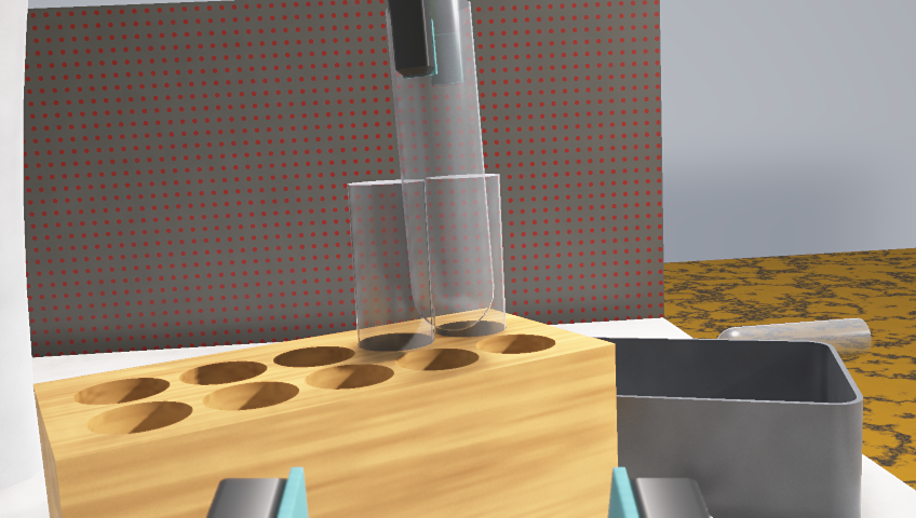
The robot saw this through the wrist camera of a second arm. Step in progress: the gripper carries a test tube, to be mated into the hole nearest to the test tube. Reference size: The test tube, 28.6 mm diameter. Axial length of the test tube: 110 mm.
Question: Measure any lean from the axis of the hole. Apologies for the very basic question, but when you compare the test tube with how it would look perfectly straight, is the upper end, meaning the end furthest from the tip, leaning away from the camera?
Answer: Yes

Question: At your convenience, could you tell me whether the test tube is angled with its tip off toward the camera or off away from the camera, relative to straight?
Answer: Toward

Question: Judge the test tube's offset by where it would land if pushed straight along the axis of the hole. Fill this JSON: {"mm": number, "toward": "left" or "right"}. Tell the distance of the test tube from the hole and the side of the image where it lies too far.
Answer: {"mm": 7, "toward": "right"}

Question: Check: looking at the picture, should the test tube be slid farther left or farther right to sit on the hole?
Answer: Farther left

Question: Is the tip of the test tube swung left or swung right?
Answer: It's swung right.

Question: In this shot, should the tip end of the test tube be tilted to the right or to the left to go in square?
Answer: It should be tilted to the left.

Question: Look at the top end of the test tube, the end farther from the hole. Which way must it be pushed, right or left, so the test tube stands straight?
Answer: Right

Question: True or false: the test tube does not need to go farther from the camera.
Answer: True

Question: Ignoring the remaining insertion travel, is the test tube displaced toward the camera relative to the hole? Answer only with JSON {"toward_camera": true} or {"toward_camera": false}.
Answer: {"toward_camera": false}
